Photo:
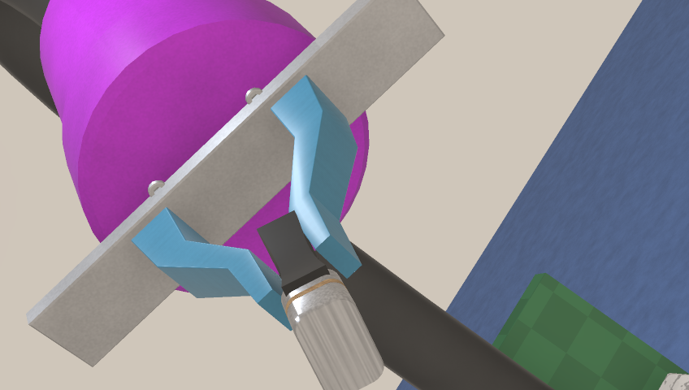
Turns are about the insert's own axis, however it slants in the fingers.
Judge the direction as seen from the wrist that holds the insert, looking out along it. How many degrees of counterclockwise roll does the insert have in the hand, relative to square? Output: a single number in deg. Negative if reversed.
18
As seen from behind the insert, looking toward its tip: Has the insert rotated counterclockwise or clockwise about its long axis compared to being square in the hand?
counterclockwise
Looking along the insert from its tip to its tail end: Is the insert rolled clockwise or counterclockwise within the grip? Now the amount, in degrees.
clockwise, 18 degrees
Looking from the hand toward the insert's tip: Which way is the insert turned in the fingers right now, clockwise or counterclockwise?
counterclockwise
